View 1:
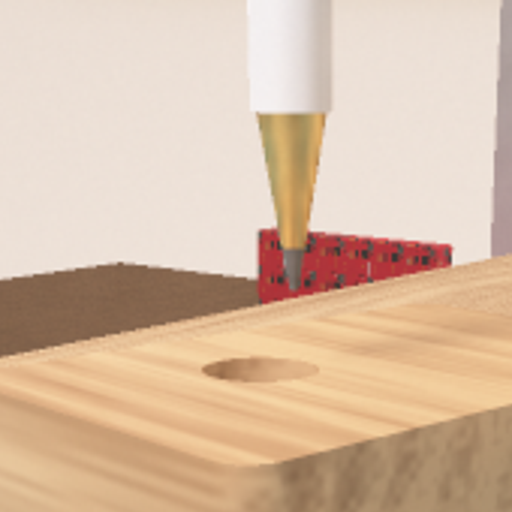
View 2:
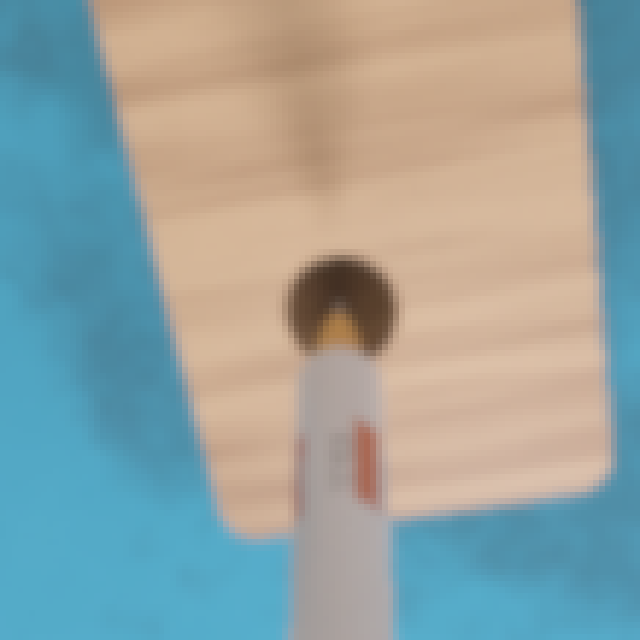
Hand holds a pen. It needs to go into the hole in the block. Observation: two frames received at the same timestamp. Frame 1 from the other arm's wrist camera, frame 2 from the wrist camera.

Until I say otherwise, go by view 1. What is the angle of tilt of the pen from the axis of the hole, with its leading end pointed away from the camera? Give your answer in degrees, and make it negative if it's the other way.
+1.5
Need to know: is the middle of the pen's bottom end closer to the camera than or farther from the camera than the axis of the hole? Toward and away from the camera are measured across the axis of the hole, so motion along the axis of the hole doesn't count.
Farther
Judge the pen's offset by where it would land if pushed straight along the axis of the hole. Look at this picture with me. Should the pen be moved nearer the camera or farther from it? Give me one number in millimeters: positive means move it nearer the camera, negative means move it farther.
+2.8 mm
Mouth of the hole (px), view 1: (260, 369)
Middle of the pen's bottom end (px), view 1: (293, 290)
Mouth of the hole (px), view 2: (341, 312)
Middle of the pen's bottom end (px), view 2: (339, 304)
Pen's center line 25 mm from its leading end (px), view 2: (339, 401)
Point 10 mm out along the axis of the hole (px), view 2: (340, 345)
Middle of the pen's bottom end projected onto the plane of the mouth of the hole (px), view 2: (340, 272)
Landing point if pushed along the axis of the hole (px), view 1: (294, 364)
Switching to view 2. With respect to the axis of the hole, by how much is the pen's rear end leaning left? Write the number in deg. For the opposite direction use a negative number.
-1.2
